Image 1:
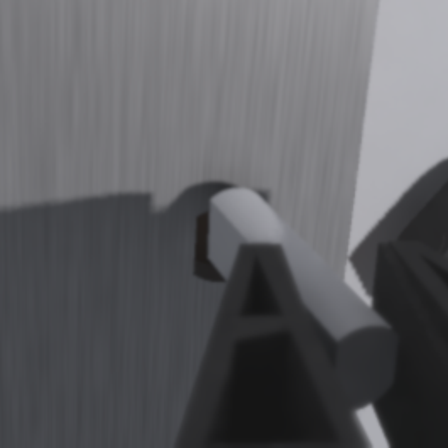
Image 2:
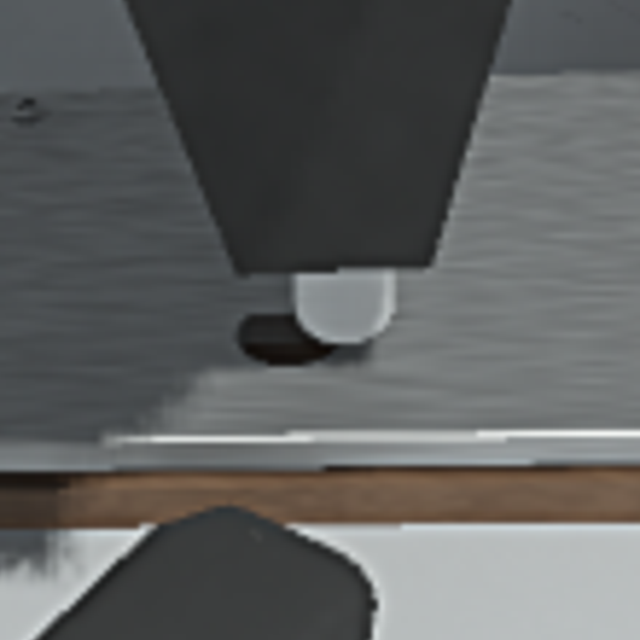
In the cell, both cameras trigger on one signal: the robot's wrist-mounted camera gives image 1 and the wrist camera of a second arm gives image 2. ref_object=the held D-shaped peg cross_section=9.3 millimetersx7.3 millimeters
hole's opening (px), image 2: [289, 333]
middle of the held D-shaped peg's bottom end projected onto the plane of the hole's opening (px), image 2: [345, 333]
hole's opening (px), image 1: [221, 246]
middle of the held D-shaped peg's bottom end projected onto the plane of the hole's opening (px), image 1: [225, 207]
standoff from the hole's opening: 3.6 mm
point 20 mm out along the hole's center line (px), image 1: [252, 364]
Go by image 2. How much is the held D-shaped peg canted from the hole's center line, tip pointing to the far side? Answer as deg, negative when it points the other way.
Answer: 18.2
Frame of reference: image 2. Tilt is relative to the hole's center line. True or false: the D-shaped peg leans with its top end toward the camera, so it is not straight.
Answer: True
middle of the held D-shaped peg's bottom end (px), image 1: [230, 224]
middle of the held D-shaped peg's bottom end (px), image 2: [344, 303]
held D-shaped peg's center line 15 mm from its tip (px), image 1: [300, 303]
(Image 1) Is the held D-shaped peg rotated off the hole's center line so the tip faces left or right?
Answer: left
